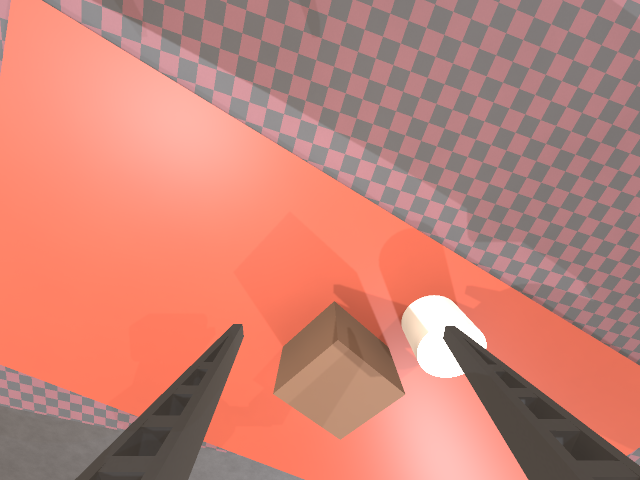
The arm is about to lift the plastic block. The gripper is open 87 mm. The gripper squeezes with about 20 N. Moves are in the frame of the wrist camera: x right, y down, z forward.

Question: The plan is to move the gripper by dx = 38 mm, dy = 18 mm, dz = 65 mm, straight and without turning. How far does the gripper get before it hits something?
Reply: About 62 mm

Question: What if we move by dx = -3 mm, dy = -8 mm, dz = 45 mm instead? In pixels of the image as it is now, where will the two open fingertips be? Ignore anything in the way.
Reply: (261, 289) and (401, 290)

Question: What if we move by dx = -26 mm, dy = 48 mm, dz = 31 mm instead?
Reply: (214, 394) and (369, 396)

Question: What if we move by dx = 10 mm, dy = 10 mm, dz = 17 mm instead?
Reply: (273, 337) and (446, 338)

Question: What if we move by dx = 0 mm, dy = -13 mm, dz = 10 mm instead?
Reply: (250, 295) and (432, 296)
